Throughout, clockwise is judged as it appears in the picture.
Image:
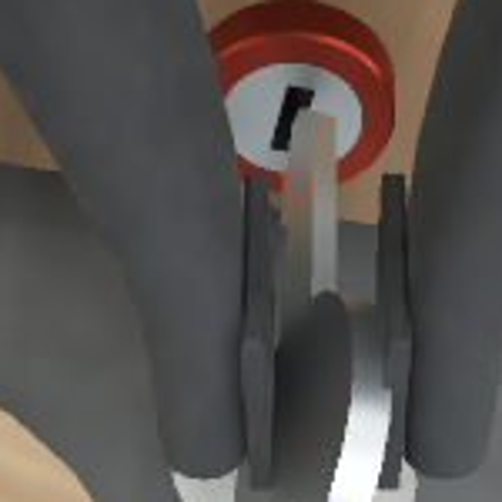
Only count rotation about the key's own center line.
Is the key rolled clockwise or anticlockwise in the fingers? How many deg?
24° clockwise
